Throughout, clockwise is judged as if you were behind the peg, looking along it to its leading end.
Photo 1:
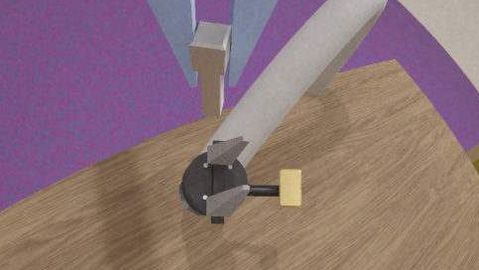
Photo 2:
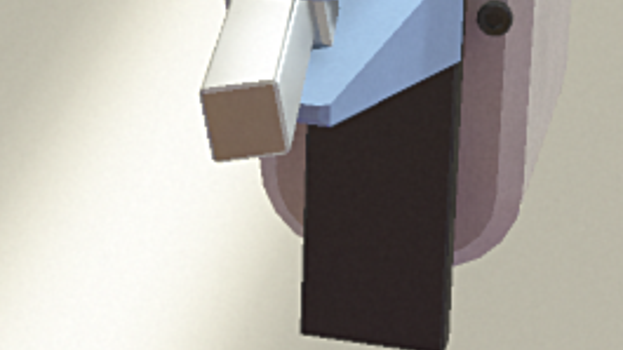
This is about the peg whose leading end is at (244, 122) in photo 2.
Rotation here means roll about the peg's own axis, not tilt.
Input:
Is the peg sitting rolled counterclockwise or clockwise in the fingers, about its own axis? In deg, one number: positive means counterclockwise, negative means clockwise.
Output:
-12

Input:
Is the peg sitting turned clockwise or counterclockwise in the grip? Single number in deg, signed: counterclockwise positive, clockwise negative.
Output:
-12
